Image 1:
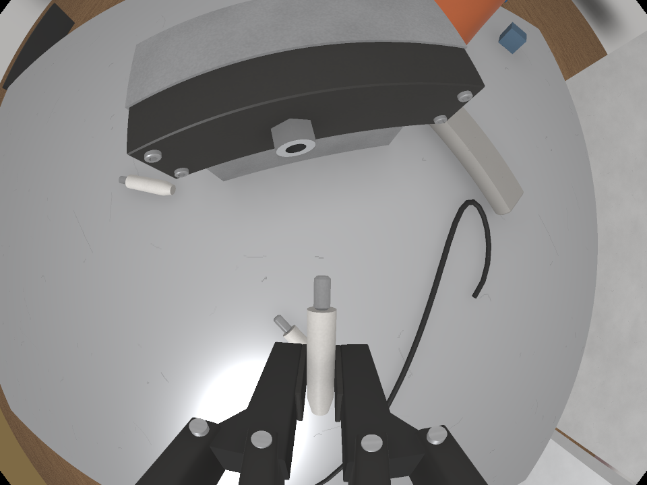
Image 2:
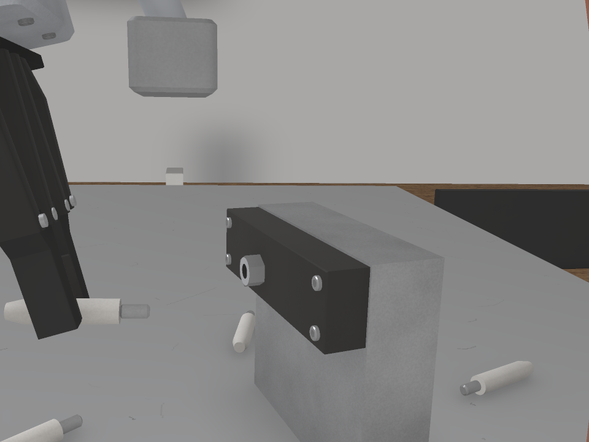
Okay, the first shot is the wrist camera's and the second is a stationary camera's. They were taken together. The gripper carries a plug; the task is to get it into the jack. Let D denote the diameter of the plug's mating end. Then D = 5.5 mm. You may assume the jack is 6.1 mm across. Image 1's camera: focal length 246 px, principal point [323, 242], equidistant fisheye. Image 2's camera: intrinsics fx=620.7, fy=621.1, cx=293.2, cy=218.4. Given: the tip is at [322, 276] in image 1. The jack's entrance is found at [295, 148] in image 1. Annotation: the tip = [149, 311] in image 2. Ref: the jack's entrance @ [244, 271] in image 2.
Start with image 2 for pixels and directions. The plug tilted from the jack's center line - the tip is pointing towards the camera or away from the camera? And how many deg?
towards, 13°
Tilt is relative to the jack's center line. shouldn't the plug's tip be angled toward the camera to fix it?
no
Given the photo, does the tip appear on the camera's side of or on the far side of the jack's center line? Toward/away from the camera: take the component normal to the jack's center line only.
far side
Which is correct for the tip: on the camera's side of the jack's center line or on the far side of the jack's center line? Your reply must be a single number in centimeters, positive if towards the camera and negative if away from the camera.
-0.50
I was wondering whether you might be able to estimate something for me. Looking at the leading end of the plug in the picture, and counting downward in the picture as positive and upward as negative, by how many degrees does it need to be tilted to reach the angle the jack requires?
-6°
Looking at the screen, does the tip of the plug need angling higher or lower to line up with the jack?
Higher
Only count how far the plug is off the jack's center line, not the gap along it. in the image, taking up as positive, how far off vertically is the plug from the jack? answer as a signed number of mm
-11.7 mm
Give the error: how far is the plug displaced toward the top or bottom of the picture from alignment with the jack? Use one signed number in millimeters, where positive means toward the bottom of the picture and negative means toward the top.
+11.7 mm
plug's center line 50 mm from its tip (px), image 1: [320, 406]
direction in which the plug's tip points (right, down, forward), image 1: [0.02, -1.00, 0.04]
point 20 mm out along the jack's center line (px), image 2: [196, 275]
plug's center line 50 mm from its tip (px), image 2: [12, 311]
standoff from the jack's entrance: 3.84 cm
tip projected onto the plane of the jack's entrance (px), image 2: [243, 300]
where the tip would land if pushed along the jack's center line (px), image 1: [295, 163]
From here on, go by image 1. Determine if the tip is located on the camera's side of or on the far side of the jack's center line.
far side
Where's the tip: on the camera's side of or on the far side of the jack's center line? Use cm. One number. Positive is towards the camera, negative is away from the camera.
-1.27
